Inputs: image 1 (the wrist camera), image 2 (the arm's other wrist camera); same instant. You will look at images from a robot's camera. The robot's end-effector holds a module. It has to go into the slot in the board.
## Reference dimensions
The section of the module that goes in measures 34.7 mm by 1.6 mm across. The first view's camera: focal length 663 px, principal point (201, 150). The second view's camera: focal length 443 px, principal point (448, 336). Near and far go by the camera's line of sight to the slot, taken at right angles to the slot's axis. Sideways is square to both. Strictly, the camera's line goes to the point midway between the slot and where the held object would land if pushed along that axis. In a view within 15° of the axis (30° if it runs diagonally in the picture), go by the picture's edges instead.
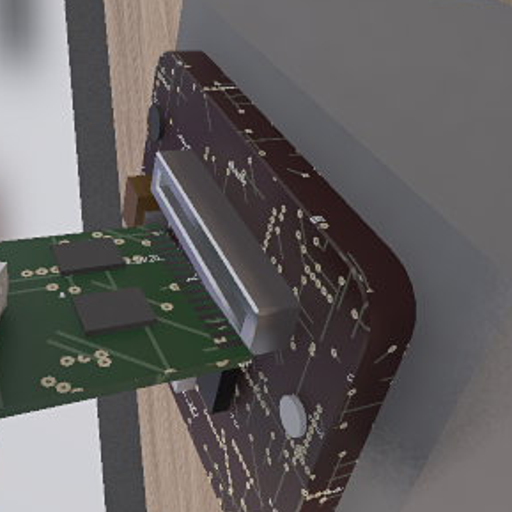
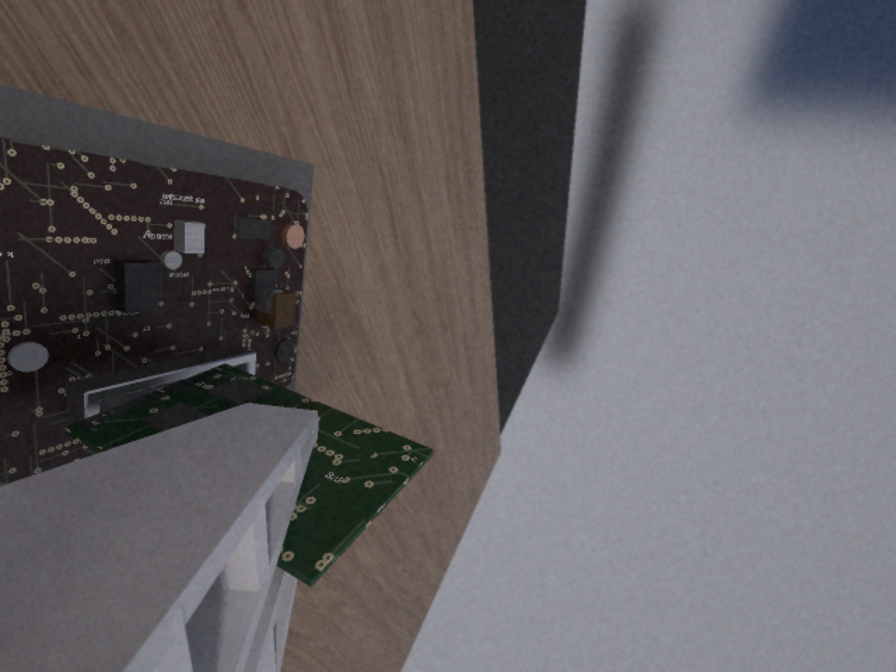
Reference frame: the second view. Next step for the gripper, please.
Roll the module 8° clockwise, as seen from its tail end. Move the module 4.2 mm up in the image and 7.3 mm farther from the camera. Then push it straight in.
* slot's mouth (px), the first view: (194, 241)
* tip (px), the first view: (200, 283)
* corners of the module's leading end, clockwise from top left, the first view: (161, 223), (254, 354), (252, 364), (160, 231)
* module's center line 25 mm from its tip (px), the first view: (30, 310)
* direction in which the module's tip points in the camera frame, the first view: [0.91, -0.06, 0.40]
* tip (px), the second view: (156, 393)
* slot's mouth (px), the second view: (185, 385)
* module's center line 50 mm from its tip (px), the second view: (332, 479)
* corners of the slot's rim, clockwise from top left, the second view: (101, 402), (248, 363), (247, 373), (102, 415)
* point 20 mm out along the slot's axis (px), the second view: (244, 412)
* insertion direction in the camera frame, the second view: [-0.88, -0.26, 0.38]
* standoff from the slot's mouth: 2.1 mm
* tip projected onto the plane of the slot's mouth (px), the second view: (150, 390)
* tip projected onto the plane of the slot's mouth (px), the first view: (213, 281)
